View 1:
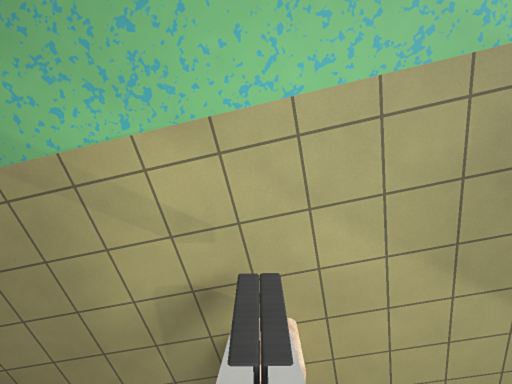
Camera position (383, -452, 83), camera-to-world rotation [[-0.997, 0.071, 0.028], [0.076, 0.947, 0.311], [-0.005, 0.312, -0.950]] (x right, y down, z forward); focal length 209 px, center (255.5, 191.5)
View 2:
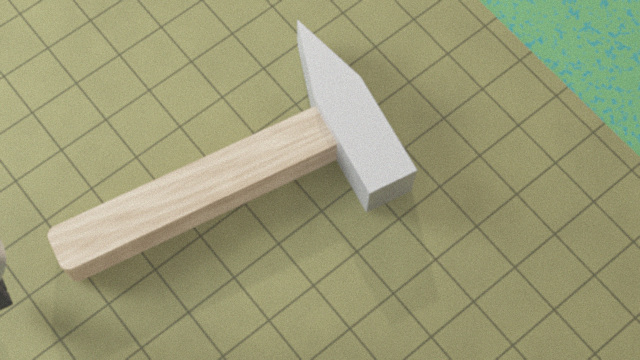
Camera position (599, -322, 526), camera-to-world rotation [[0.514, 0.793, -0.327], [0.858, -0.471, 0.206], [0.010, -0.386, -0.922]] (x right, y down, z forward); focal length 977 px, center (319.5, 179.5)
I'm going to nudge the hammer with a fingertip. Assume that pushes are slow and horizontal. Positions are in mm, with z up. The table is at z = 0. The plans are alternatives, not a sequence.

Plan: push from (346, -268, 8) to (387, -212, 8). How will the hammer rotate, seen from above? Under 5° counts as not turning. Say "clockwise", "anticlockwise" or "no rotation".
anticlockwise

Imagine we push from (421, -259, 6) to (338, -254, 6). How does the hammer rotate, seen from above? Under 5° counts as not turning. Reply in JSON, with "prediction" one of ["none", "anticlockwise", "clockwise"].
{"prediction": "clockwise"}
